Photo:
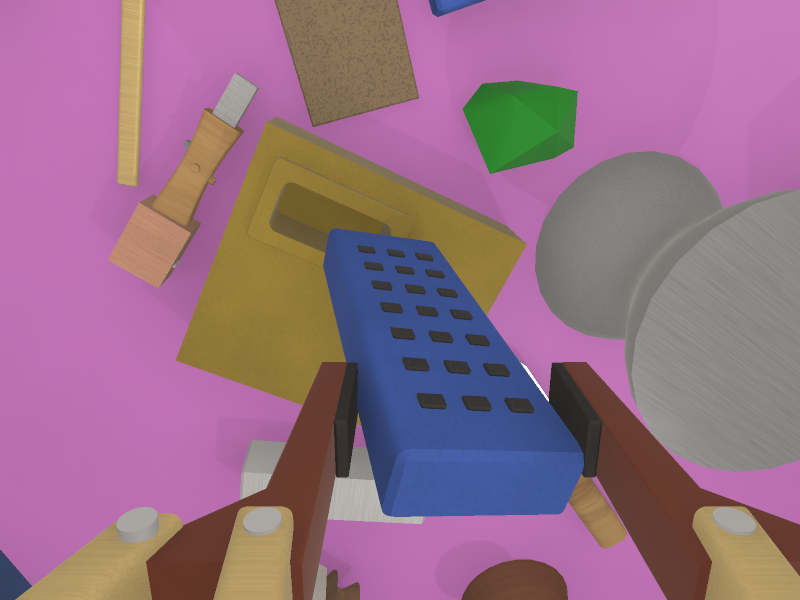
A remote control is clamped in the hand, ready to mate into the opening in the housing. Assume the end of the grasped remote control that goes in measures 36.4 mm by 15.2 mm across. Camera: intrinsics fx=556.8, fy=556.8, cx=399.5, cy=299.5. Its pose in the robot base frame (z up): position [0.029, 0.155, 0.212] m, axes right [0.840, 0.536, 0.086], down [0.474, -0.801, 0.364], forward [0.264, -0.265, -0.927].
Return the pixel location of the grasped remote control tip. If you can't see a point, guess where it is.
(379, 255)

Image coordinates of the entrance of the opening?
(331, 227)

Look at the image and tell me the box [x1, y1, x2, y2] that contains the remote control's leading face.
[326, 230, 431, 277]

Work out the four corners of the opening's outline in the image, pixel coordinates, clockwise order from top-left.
(285, 178), (395, 227), (373, 273), (266, 227)

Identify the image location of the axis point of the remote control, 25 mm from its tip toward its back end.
(395, 288)

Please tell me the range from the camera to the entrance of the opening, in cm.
18.8 cm

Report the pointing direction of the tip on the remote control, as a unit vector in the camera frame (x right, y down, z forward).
[-0.22, -0.46, 0.86]

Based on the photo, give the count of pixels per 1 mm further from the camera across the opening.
3.0

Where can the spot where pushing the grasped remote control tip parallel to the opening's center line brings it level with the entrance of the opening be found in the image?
(379, 251)

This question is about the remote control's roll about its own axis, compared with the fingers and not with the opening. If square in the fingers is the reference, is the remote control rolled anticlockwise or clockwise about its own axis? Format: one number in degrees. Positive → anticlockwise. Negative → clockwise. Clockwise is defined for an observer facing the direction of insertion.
-13

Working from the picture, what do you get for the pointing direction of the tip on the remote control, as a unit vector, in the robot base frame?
[-0.18, 0.03, -0.98]

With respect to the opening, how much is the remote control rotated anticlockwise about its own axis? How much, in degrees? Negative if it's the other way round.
13

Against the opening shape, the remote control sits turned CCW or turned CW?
CCW

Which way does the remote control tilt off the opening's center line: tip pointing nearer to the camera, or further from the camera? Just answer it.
Nearer

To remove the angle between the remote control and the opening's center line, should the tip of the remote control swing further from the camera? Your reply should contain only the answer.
Yes

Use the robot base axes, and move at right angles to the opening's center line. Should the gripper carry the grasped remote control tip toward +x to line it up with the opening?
No

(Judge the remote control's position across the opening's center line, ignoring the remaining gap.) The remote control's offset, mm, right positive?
16 mm

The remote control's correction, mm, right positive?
-16 mm

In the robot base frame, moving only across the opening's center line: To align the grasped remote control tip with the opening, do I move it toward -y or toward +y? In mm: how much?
1 mm -y

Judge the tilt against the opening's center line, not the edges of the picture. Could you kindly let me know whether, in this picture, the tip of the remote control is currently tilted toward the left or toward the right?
The tip is tilted toward the left.

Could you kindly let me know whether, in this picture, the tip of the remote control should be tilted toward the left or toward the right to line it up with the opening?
The tip should be tilted toward the right.

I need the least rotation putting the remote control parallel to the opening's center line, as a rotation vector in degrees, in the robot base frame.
[-2, -10, 0]

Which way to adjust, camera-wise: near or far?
Near.

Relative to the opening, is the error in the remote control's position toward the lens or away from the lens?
Away from the lens

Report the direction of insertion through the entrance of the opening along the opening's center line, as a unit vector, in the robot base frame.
[0.00, 0.00, -1.00]

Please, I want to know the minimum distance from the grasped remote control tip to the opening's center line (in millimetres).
18
